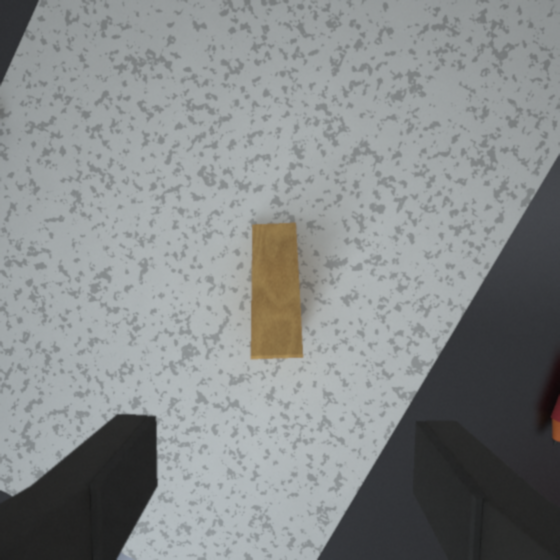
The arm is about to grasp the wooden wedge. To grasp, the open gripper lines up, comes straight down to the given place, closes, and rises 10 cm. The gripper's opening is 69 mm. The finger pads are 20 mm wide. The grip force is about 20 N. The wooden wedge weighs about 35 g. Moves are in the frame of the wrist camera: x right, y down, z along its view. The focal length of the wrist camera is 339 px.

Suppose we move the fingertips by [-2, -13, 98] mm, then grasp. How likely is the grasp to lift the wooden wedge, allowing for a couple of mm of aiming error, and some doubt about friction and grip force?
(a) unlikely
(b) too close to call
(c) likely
b
